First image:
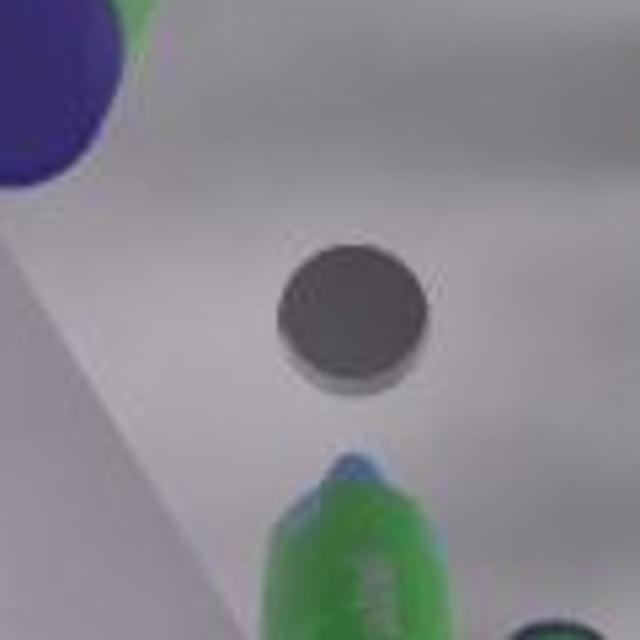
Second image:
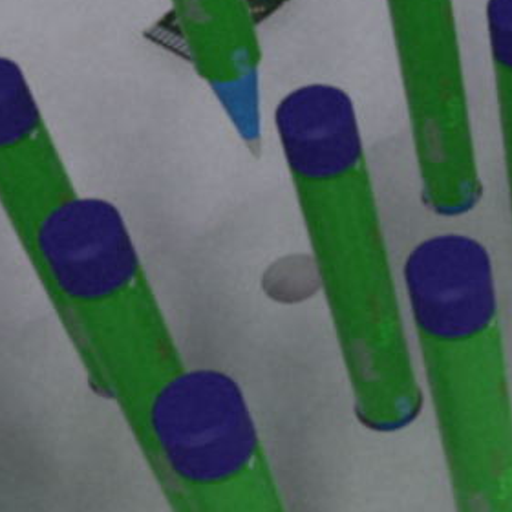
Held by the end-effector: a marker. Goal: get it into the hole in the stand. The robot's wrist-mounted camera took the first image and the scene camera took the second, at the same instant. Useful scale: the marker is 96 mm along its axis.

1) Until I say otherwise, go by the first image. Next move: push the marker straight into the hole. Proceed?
Yes. It's lined up and straight, so guide it straight in.
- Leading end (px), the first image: [353, 450]
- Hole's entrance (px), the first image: [353, 322]
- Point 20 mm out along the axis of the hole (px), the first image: [353, 394]
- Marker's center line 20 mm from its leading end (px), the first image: [355, 549]
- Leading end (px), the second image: [257, 156]
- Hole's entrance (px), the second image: [293, 277]
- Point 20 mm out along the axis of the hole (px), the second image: [272, 209]
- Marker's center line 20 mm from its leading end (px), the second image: [232, 73]
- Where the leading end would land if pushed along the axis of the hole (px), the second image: [294, 277]
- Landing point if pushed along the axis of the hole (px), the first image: [353, 320]
